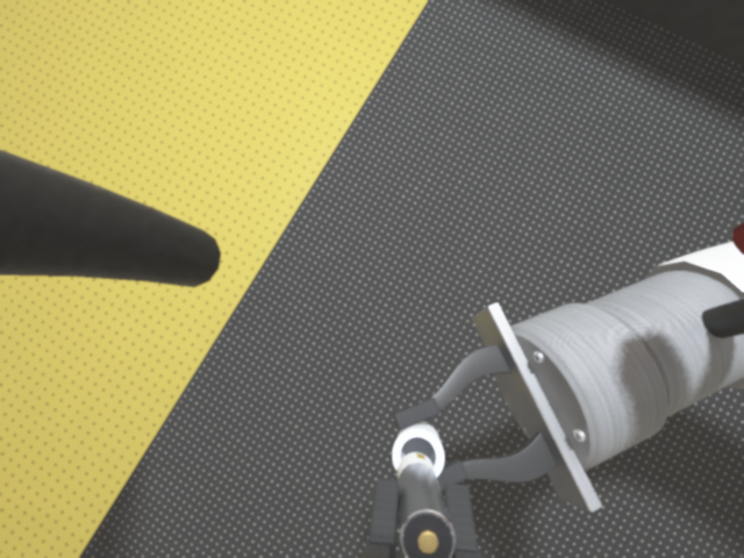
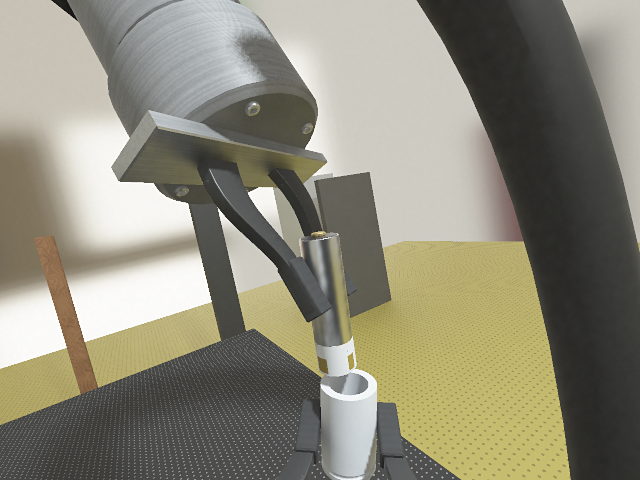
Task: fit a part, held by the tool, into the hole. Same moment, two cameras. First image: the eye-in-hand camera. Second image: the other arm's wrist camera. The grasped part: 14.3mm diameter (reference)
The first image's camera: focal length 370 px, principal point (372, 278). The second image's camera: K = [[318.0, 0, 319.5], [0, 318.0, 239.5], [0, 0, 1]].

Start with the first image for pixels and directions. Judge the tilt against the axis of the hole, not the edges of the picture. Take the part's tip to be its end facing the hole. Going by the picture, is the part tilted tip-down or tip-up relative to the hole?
tip-up
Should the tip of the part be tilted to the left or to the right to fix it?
The tip should be tilted to the right.
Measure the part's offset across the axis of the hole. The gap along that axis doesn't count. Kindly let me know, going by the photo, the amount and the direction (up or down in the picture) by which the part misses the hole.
Down, 4.8 mm
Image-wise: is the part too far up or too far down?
Too far down
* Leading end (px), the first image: (415, 471)
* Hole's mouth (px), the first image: (418, 456)
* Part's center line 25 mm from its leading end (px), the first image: (420, 499)
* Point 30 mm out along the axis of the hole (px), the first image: (417, 473)
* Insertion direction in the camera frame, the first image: [0.13, 0.26, 0.96]
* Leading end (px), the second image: (337, 366)
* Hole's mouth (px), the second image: (348, 383)
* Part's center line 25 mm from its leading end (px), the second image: (328, 303)
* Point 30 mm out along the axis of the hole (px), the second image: (348, 304)
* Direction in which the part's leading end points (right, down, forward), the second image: [0.14, 0.98, 0.14]
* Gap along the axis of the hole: 4.8 mm
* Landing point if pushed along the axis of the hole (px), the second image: (337, 378)
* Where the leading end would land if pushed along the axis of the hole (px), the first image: (416, 468)
